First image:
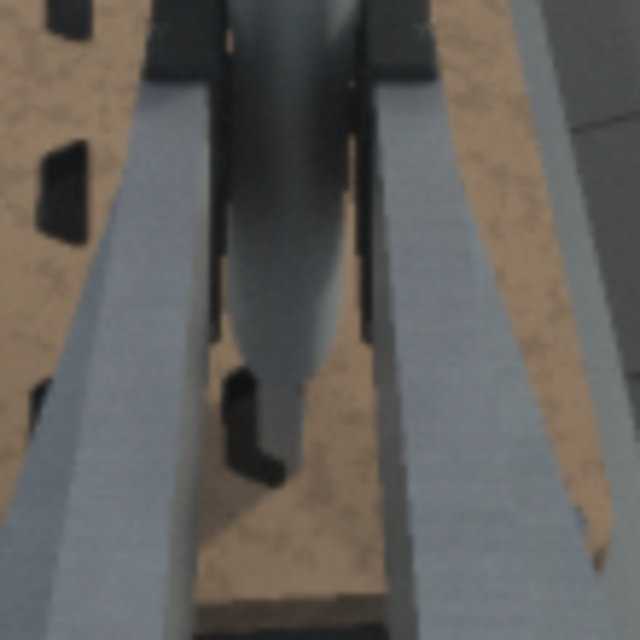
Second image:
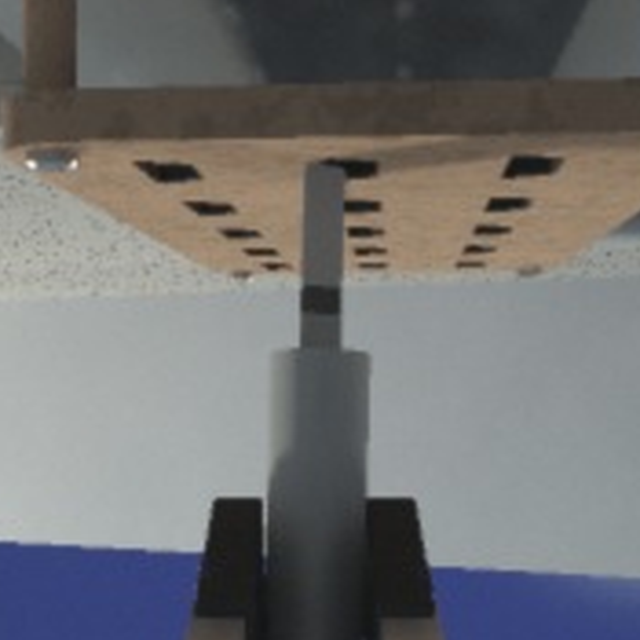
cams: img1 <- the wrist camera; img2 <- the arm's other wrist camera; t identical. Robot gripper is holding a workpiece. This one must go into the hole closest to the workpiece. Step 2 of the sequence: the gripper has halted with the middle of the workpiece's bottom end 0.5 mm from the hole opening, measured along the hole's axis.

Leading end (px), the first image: x=280, y=406
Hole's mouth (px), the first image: x=252, y=420
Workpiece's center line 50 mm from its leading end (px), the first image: x=291, y=41
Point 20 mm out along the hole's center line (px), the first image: x=248, y=283
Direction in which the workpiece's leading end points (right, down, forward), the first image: [-0.02, 0.75, 0.66]
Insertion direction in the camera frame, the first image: [0.01, 0.77, 0.63]
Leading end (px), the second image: x=324, y=176
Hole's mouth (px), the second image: x=350, y=170
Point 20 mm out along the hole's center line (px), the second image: x=351, y=360
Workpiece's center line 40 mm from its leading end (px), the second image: x=315, y=551
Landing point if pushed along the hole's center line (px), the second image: x=324, y=172
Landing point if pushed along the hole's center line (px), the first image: x=280, y=409

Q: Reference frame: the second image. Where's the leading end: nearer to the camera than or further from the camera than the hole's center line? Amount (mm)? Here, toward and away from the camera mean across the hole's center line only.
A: Further, 1.3 mm

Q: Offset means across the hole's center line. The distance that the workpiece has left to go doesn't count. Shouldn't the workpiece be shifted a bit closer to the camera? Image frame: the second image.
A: Yes

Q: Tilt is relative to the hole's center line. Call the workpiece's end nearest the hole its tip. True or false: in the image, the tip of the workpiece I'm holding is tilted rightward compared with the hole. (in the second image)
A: True

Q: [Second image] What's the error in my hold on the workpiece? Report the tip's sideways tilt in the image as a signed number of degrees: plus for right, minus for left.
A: 2°

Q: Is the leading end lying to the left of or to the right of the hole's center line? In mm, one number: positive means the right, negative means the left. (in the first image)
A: 2.8

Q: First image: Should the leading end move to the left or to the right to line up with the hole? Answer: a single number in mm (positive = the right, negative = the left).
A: -2.8
